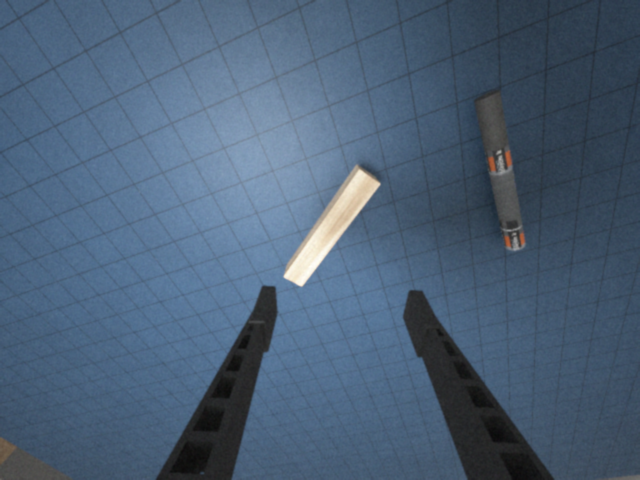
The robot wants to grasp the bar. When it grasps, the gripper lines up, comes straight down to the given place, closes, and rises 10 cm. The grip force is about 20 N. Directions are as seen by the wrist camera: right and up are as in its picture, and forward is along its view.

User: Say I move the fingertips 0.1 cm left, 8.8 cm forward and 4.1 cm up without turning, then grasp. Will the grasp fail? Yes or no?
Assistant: Yes
